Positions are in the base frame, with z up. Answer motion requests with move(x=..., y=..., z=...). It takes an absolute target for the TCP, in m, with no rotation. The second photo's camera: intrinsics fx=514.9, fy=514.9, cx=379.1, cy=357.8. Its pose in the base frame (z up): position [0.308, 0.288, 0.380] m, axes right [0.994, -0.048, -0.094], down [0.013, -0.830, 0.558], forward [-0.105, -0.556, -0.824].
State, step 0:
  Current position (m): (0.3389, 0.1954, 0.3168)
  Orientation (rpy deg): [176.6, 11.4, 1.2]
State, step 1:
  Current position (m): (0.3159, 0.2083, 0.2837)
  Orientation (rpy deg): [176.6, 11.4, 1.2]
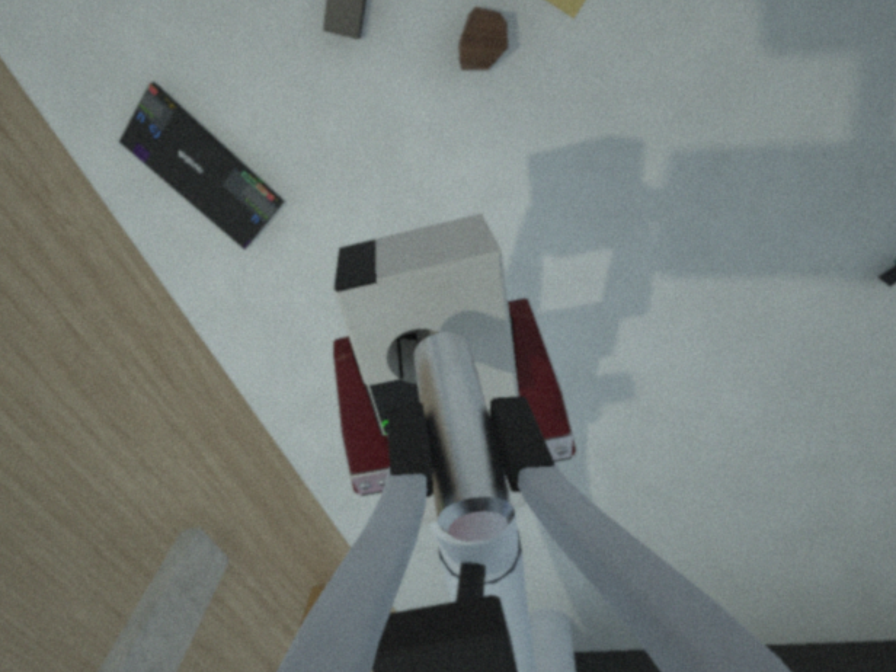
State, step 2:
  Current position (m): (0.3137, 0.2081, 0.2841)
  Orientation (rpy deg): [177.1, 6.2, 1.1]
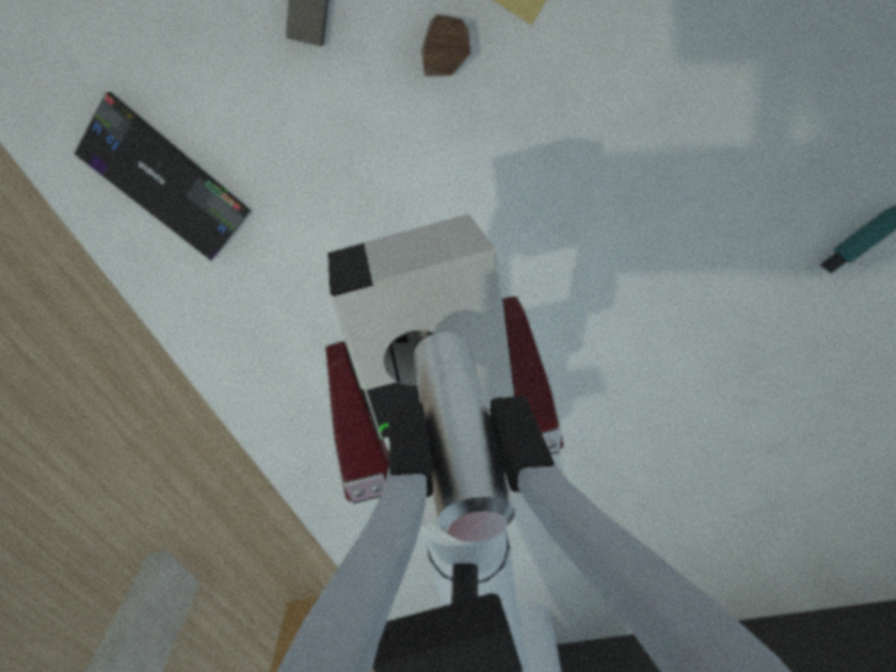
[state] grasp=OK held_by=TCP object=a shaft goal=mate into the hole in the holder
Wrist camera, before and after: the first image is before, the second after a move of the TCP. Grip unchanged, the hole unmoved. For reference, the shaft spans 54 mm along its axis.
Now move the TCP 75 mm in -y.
move(x=0.3137, y=0.1331, z=0.2841)
